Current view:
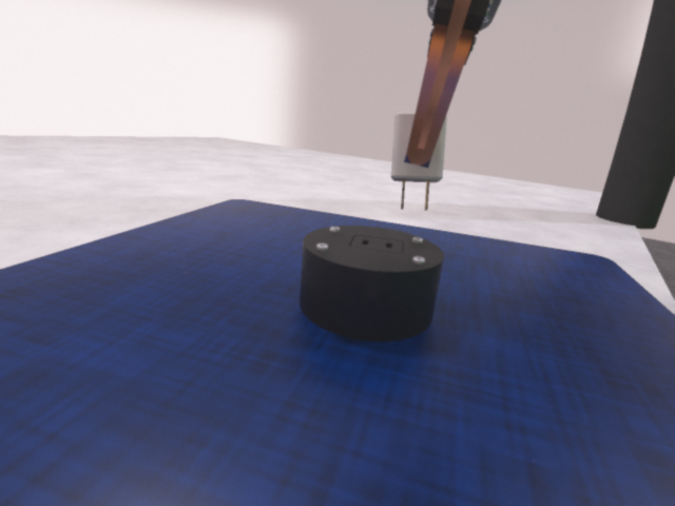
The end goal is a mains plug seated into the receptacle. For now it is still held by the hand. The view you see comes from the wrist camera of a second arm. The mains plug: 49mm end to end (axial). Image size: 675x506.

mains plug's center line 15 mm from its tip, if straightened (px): [418, 182]
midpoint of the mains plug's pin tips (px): [414, 209]
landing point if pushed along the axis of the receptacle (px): [409, 241]
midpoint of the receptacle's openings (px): [377, 243]
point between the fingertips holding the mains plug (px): [415, 167]
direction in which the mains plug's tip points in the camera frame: [-0.05, 1.00, 0.08]
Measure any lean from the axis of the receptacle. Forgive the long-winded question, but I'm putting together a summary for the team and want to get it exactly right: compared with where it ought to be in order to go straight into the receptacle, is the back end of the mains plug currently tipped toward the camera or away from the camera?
Away
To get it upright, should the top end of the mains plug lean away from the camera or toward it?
toward
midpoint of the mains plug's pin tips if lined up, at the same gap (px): [381, 210]
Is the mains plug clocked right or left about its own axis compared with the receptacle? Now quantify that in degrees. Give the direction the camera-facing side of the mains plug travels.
0°
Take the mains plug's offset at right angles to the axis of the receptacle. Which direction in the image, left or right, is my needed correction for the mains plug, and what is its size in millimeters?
Left, 16.8 mm
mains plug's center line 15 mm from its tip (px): [415, 181]
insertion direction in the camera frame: [-0.08, 0.94, 0.33]
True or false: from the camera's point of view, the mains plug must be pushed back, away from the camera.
False
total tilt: 15°
